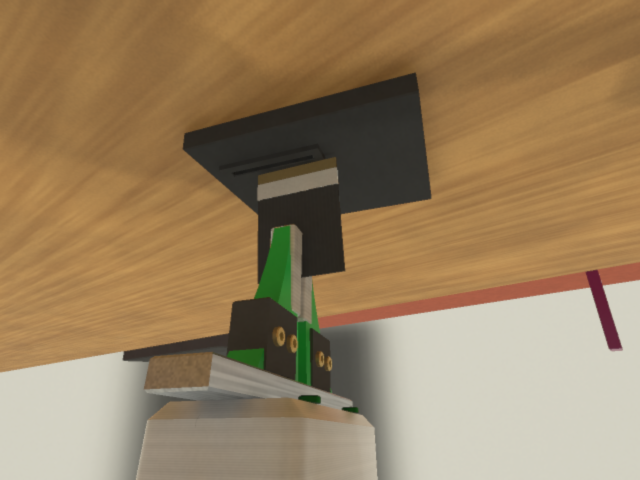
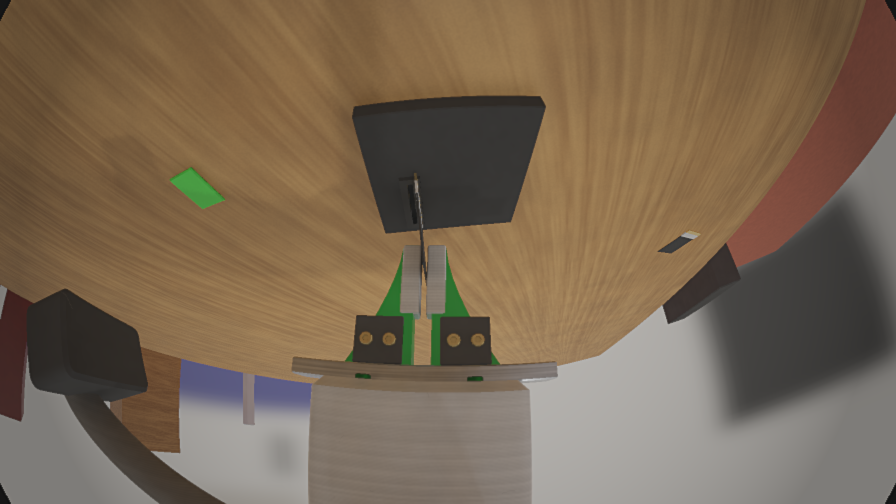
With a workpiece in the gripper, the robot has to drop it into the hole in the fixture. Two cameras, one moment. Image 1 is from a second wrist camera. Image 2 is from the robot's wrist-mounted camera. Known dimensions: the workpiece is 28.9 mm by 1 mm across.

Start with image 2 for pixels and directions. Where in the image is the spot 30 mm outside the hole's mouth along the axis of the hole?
(417, 266)

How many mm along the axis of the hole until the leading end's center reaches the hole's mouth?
0.5 mm

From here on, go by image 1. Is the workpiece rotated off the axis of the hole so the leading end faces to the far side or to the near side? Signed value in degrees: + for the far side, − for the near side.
0

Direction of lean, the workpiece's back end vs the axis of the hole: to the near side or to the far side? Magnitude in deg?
0 deg

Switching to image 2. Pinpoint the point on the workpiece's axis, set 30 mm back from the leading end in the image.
(423, 257)

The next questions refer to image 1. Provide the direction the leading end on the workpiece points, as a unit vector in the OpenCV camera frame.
[-0.05, -0.93, 0.37]

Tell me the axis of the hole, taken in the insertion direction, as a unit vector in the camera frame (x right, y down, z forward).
[-0.03, -0.93, 0.37]

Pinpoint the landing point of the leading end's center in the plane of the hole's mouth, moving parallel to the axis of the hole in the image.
(295, 166)

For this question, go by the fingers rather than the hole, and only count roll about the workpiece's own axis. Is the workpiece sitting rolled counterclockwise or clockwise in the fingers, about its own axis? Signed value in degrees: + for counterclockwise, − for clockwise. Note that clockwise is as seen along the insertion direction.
0

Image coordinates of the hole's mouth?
(271, 166)

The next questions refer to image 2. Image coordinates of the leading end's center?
(418, 195)

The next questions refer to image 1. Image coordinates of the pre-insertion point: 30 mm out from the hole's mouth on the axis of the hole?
(270, 247)

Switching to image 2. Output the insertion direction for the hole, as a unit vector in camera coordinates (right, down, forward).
[-0.11, -0.88, 0.46]

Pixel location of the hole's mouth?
(412, 206)

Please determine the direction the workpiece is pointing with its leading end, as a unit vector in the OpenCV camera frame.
[-0.12, -0.87, 0.48]

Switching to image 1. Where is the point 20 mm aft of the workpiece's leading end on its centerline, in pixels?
(297, 219)

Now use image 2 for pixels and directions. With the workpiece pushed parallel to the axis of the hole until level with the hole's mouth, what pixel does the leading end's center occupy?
(418, 195)

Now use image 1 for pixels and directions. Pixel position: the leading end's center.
(295, 167)
